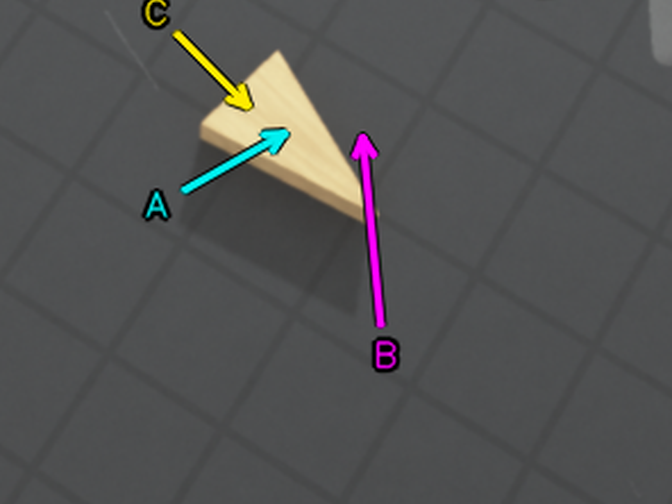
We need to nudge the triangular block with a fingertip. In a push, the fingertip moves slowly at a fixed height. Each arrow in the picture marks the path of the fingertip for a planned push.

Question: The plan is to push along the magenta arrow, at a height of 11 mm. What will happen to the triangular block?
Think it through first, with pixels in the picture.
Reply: The push goes from [380, 324] to [362, 137].
In the picture, it goes mostly up.
The center of mass is at [283, 135].
The push's line passes right of the center of mass.
Pushing up, right of the center of mass, turns it counterclockwise.
Answer: It slides, and turns counterclockwise by about 50° (seen from above).
